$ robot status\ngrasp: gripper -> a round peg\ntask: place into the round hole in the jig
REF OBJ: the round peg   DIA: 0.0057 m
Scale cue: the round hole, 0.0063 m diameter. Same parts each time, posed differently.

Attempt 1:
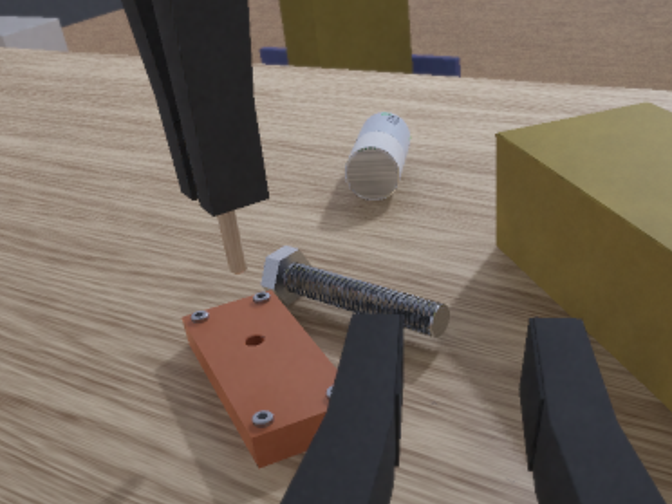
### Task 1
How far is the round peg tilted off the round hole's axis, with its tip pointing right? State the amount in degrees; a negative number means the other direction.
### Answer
0
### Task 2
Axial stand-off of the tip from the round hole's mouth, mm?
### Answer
25.3 mm

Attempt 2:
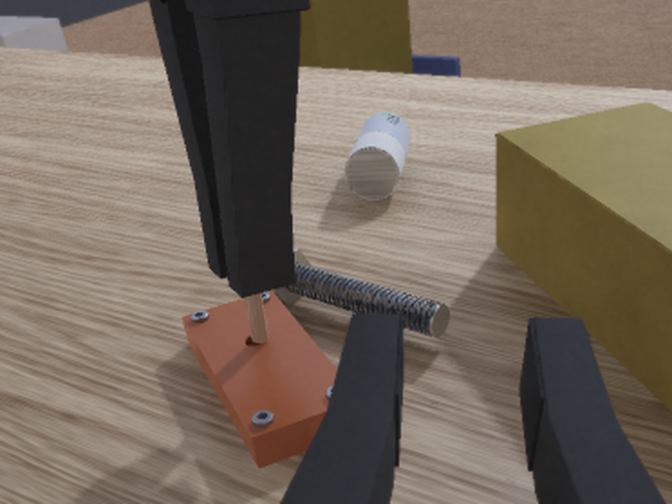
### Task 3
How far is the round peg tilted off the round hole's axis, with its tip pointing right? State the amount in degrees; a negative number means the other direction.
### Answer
-1
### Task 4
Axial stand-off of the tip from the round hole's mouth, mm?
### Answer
0.3 mm

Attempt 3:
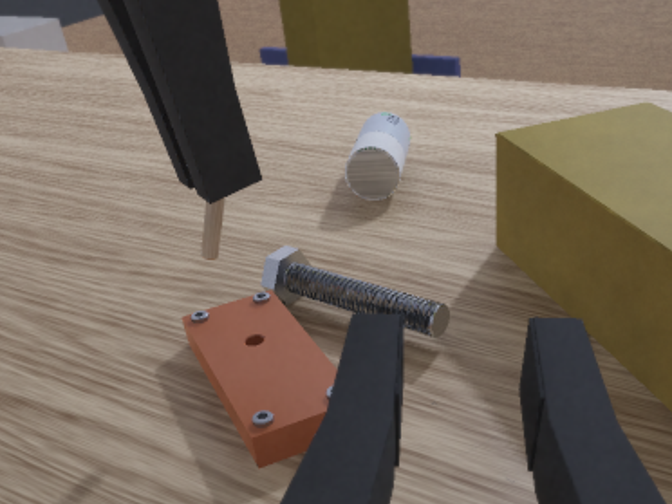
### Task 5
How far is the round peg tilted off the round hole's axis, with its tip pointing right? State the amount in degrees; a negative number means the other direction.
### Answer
-19
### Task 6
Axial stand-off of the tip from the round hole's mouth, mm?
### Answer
27.7 mm

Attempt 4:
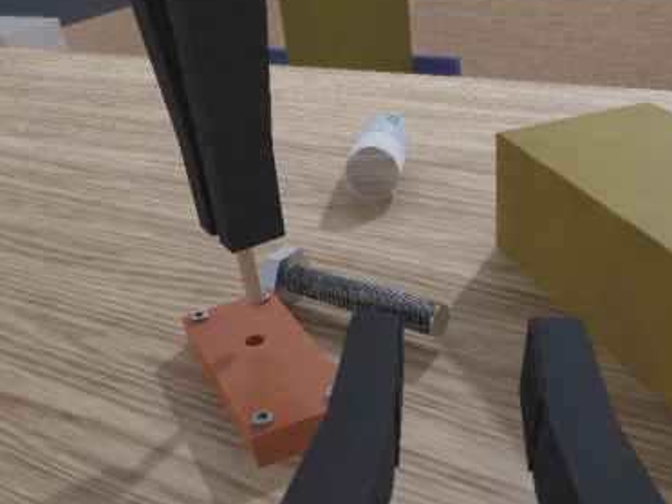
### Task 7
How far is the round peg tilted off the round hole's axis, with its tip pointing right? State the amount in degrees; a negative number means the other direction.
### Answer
0
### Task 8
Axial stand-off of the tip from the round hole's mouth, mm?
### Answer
10.7 mm

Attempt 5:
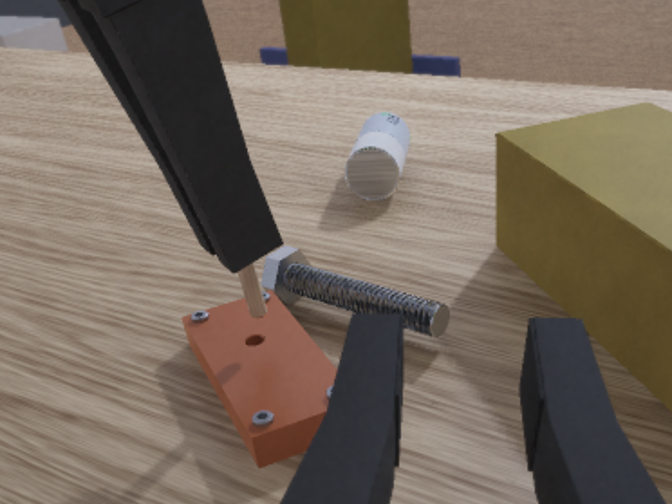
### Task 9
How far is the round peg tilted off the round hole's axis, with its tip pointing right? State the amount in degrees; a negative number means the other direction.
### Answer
+4
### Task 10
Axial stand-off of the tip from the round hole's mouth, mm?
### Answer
9.8 mm

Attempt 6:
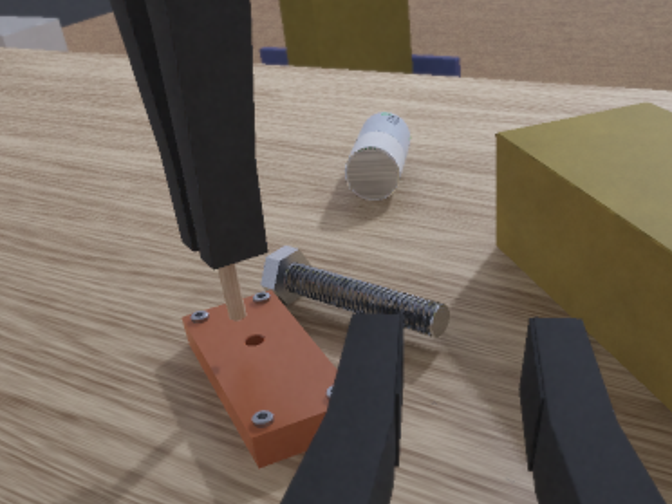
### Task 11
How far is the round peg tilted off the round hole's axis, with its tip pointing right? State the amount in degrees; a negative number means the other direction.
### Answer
0
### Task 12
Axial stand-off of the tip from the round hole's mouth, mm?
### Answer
9.8 mm

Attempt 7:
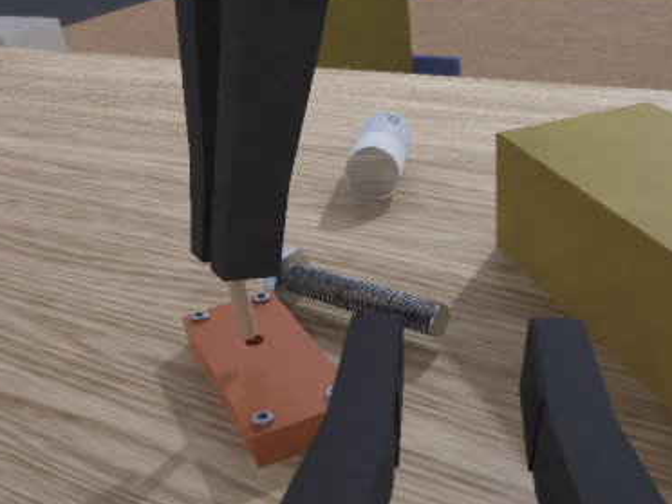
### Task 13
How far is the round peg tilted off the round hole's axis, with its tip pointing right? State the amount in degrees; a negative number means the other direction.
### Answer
0
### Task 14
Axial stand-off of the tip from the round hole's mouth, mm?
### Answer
7.0 mm

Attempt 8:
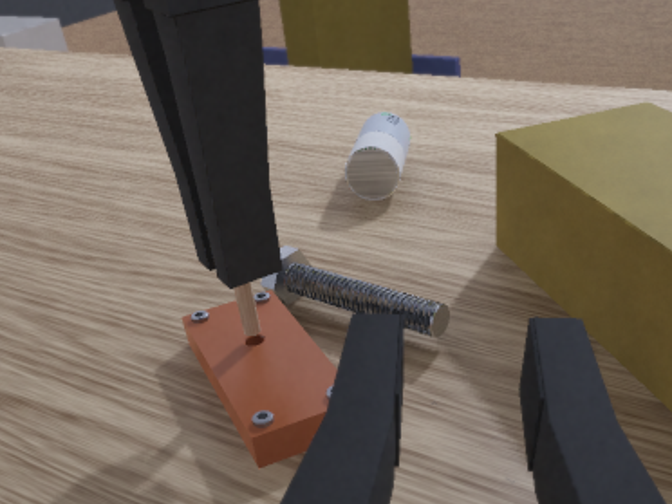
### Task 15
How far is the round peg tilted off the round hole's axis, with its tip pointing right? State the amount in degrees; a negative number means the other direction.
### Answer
0
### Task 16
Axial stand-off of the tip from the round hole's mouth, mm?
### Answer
2.5 mm
